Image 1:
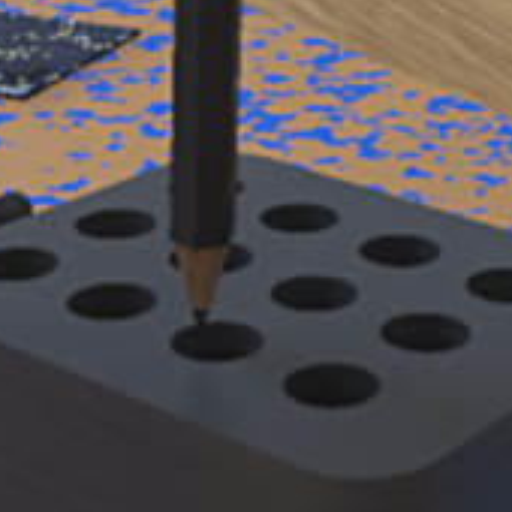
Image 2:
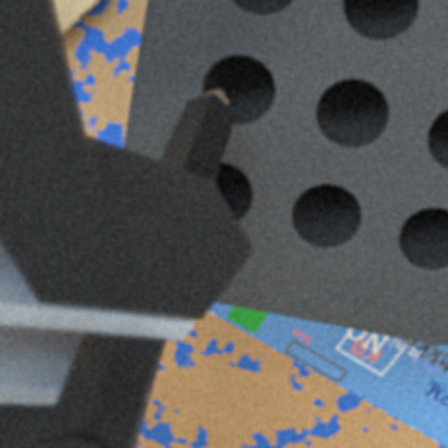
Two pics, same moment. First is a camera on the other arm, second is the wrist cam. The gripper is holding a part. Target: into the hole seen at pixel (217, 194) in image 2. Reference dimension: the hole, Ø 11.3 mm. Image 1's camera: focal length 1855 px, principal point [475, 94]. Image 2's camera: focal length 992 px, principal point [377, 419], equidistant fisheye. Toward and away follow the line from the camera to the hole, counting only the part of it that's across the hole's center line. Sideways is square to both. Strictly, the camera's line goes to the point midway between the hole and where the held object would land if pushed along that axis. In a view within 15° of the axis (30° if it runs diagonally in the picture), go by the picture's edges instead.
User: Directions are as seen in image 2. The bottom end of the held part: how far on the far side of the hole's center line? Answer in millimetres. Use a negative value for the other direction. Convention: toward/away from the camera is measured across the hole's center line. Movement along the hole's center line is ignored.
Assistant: -17.5

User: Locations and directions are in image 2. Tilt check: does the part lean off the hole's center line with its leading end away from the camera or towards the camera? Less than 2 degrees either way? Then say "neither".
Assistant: Towards

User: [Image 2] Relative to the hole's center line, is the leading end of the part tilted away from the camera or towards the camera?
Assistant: Towards

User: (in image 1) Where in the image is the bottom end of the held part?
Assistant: [200, 327]

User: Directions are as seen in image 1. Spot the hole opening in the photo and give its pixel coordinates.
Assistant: [331, 385]

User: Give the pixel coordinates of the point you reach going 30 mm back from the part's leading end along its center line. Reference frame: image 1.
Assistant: [206, 91]

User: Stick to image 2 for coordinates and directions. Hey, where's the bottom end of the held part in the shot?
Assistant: [220, 90]

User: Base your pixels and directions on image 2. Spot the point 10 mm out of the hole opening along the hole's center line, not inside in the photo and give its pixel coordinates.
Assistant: [211, 219]

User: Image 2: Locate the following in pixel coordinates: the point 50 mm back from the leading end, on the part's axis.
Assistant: [159, 247]

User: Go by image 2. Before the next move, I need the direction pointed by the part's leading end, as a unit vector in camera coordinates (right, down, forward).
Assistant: [-0.01, -0.62, 0.79]

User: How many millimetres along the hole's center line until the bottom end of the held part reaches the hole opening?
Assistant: 2.8 mm

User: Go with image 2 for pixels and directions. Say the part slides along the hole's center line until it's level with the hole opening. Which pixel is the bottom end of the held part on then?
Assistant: [222, 85]

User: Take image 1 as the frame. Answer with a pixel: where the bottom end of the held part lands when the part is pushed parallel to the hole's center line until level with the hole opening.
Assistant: [200, 348]
